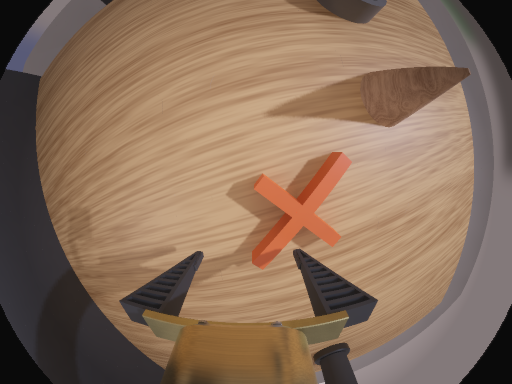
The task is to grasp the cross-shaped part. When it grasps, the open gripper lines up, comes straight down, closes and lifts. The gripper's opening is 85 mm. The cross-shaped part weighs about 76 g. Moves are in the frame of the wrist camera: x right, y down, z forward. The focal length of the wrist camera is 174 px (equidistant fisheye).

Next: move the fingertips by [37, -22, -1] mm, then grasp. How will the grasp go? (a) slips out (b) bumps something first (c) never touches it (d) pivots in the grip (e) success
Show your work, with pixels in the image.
Open fingertips: [241, 233] and [331, 227]
Their height above the table: 34 mm
Way in: clear.
Between the pads: nothing. They close 9 mm short of it.
Answer: c

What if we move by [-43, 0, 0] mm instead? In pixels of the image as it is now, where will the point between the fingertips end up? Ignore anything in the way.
[202, 252]

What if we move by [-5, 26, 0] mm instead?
[242, 278]

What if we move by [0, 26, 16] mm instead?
[248, 271]

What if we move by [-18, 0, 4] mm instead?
[229, 252]
